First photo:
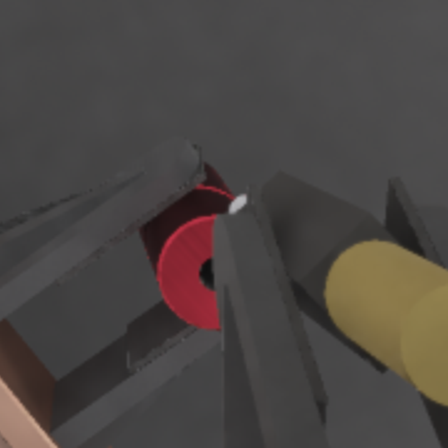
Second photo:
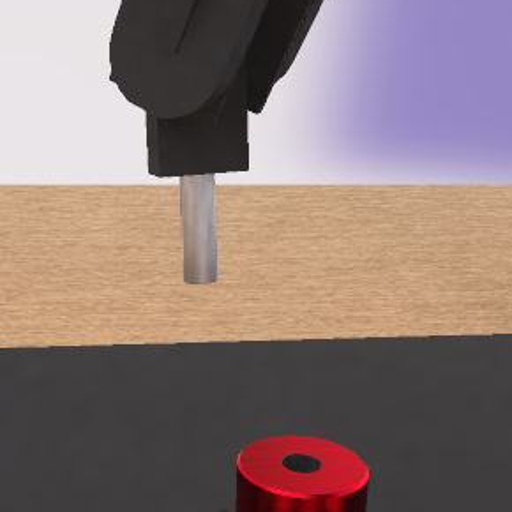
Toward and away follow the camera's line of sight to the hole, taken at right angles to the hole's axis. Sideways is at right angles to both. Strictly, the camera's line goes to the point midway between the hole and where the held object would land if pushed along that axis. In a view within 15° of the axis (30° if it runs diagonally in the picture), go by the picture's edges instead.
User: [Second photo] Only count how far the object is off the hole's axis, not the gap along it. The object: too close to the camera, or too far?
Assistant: Too far
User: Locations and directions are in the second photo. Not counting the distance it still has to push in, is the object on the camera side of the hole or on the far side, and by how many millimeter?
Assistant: On the far side, 6.8 mm.
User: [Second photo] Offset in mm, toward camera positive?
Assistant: -6.8 mm
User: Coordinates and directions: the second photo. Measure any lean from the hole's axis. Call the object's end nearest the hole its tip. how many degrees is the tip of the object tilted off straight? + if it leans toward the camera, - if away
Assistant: +7°
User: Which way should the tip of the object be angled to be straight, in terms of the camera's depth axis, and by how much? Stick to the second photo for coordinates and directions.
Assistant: Away from the camera, 7°
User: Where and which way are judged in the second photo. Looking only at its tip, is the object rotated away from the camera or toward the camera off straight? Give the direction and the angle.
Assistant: Toward the camera, 7°
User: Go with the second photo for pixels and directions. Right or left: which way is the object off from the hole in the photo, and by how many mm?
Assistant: Left, 13.7 mm
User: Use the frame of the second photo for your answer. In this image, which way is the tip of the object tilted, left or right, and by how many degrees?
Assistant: Right, 3 degrees
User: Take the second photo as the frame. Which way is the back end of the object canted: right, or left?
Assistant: It's canted left.
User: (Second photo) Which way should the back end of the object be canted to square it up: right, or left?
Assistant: It should be canted right.
